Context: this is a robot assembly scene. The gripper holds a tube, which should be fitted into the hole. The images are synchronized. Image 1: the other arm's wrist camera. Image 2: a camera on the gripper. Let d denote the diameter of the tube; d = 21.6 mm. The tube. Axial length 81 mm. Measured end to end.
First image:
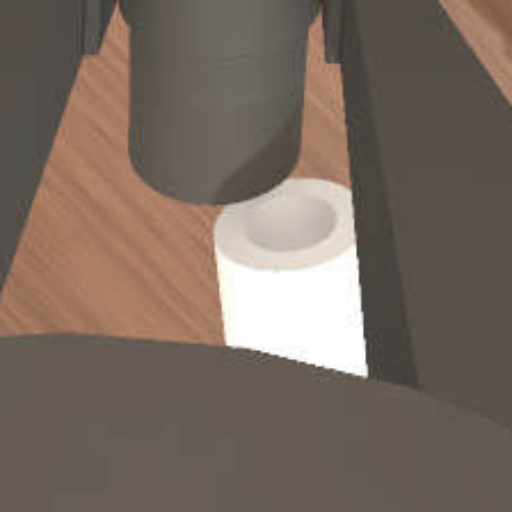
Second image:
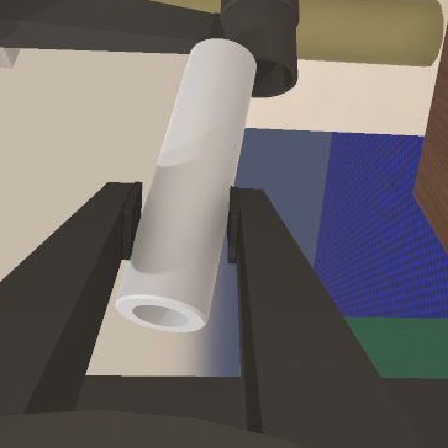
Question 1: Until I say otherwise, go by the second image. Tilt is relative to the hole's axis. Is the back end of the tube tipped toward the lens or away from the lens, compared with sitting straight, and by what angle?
Toward the lens, 9°
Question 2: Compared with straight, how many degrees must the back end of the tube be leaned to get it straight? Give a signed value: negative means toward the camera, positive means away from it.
+9°
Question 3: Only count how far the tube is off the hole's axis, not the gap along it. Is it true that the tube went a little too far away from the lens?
No
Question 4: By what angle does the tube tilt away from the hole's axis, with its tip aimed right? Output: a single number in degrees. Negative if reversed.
8
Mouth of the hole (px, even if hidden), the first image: (215, 144)
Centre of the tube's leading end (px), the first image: (290, 222)
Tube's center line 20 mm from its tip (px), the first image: (302, 346)
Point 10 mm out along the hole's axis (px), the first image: (213, 197)
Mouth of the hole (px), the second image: (260, 78)
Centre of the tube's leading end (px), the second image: (222, 63)
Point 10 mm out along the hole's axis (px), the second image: (260, 103)
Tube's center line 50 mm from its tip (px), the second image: (189, 199)
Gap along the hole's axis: 0.2 cm
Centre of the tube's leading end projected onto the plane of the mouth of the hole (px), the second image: (223, 57)
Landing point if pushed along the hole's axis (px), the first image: (291, 208)
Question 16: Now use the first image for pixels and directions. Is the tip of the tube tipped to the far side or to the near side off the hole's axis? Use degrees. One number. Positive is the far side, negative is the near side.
9
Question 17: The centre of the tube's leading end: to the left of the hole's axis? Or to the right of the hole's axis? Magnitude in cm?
Right, 1.1 cm
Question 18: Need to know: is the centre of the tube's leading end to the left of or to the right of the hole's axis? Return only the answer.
Right
